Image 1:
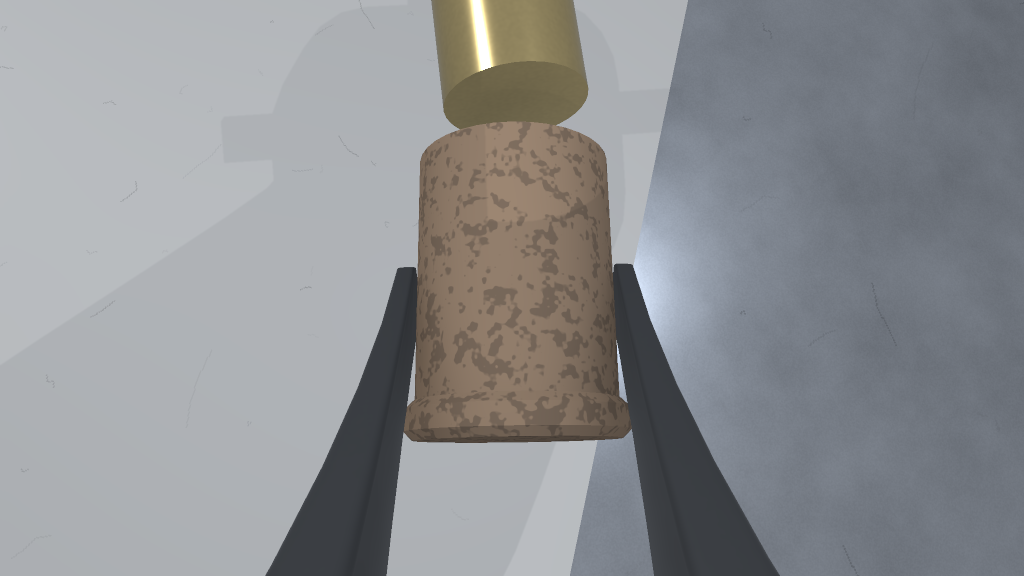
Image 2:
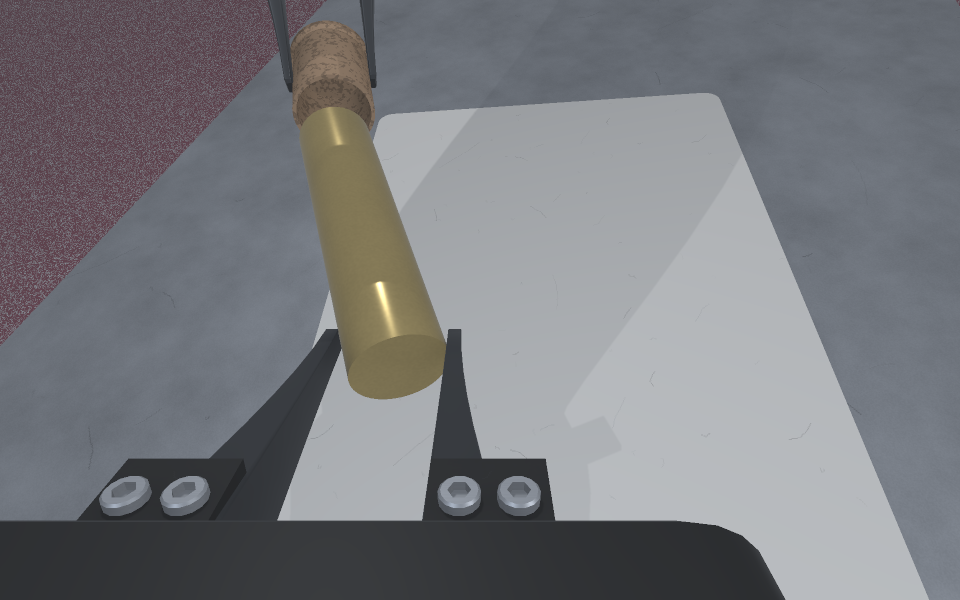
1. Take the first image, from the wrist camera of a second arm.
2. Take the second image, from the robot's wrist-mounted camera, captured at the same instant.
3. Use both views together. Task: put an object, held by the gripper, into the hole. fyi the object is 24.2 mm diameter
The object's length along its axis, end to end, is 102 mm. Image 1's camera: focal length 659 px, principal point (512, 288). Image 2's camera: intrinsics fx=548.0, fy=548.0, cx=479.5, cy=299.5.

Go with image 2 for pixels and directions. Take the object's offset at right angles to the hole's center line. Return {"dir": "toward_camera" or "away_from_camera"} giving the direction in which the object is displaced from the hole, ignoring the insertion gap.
{"dir": "away_from_camera"}
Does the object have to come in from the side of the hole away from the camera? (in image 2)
Yes
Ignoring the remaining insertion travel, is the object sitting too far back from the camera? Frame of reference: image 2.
Yes.
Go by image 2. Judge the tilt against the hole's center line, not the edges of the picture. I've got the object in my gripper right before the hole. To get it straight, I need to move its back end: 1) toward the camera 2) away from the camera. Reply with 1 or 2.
2
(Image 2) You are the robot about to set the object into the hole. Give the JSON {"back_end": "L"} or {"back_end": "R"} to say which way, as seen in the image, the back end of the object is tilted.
{"back_end": "R"}
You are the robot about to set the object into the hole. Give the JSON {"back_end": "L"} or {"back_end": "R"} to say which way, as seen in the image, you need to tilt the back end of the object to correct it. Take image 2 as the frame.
{"back_end": "L"}
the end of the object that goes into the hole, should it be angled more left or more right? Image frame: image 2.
right
